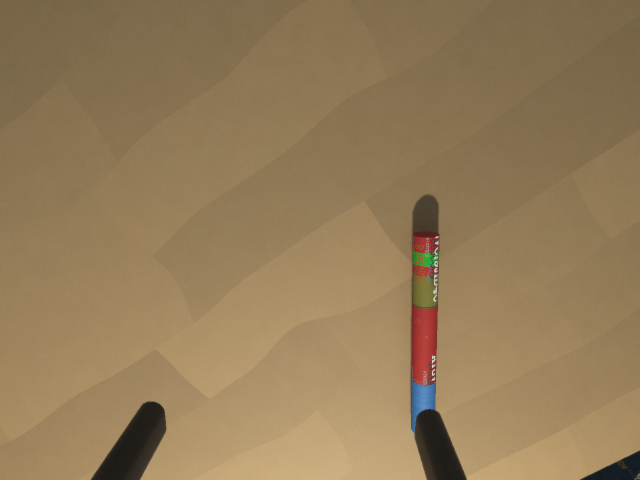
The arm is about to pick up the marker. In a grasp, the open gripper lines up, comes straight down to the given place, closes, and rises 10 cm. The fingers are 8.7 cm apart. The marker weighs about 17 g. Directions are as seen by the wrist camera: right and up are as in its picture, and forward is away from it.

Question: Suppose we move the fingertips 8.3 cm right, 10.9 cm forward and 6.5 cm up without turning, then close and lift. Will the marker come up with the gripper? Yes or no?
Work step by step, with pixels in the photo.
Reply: Open fingertips: (366, 236) and (506, 240)
Their height above the table: 0.4 cm
Way in: clear.
The fingers overlap it by 1.2 cm from their tips.
Width at the pads: 1.5 cm
Once gripped, the pads press on it head-on.
Weight: about 17 g
Center of mass: (424, 338), 6.7 cm horizontally from the middle of where it's gripped
The pads can hold that.
Answer: Yes

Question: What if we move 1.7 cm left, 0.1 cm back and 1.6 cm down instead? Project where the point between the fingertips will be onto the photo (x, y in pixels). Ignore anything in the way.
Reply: (242, 469)

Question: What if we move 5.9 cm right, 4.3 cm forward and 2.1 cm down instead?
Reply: (427, 425)

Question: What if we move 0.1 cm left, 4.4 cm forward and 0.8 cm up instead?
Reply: (295, 361)

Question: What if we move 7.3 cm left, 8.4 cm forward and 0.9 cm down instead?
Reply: (171, 369)

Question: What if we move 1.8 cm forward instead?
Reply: (293, 401)

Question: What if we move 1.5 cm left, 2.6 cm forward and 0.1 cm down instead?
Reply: (259, 394)

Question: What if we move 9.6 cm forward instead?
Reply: (302, 347)

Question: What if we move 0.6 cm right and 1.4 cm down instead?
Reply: (308, 460)
